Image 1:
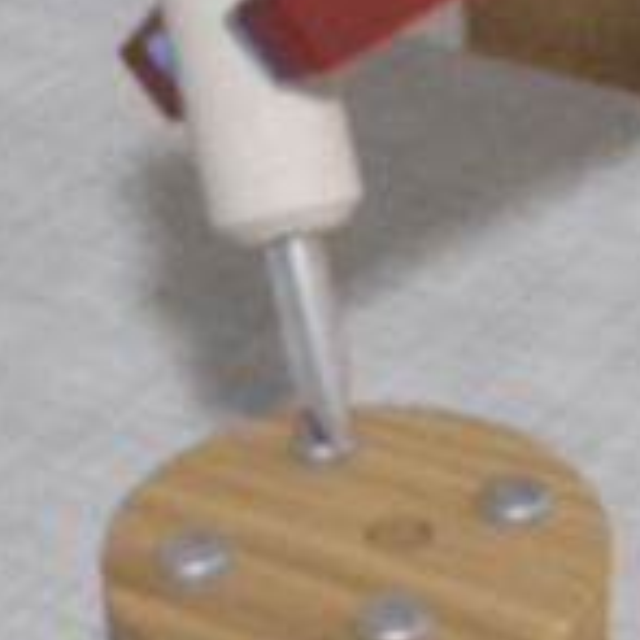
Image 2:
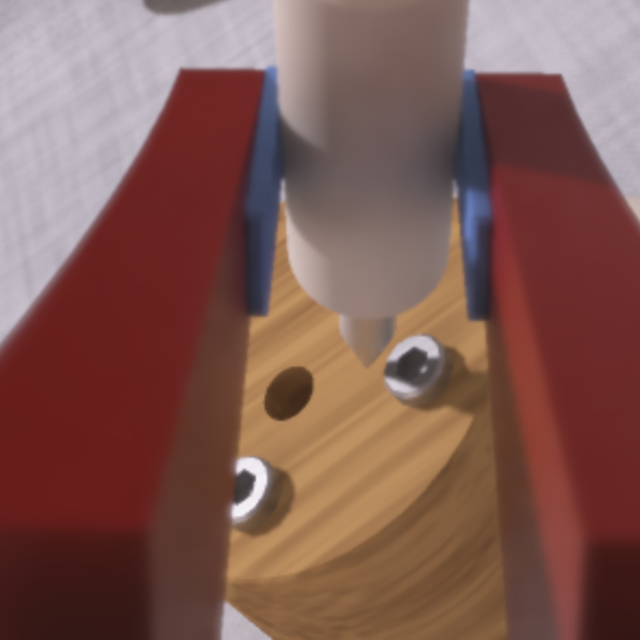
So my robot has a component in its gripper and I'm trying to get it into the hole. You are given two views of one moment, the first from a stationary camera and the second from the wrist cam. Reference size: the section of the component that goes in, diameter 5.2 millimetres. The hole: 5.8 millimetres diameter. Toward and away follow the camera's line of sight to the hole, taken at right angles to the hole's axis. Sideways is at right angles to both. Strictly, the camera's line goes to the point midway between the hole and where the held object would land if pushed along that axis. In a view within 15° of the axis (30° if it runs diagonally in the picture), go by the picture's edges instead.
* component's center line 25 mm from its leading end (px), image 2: (368, 227)
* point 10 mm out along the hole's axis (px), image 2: (234, 340)
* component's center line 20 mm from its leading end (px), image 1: (292, 236)
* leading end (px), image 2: (367, 364)
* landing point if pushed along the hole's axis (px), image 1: (343, 477)
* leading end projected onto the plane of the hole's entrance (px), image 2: (378, 376)

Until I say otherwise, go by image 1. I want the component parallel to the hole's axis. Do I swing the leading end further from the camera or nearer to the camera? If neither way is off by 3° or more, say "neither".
further

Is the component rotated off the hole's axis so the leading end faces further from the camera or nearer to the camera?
nearer

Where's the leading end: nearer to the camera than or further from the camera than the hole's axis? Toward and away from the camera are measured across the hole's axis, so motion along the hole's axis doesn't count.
further

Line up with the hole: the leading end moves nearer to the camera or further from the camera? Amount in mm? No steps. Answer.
9 mm nearer

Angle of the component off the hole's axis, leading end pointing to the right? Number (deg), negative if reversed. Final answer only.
+10.1

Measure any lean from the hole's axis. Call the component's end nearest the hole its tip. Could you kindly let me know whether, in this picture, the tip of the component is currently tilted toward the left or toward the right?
The tip is tilted toward the right.
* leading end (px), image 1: (342, 456)
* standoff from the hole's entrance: 2 mm
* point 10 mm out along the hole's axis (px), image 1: (395, 436)
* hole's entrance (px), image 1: (399, 533)
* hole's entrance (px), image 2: (288, 393)
